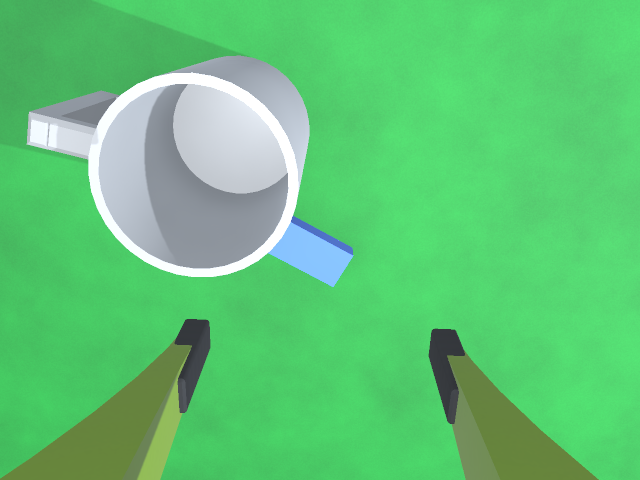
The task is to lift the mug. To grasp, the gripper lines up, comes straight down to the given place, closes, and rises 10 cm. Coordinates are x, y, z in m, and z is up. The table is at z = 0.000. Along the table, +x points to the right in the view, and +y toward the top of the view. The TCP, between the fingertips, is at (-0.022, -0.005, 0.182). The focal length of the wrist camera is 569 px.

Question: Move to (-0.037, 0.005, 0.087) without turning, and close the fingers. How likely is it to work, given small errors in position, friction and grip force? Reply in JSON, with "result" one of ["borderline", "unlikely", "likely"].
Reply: {"result": "likely"}

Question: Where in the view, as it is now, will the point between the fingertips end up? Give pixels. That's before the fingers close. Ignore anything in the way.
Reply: (284, 182)

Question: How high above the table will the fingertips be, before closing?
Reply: 0.087 m

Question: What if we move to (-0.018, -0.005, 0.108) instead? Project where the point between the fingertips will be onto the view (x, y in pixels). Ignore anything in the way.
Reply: (337, 225)
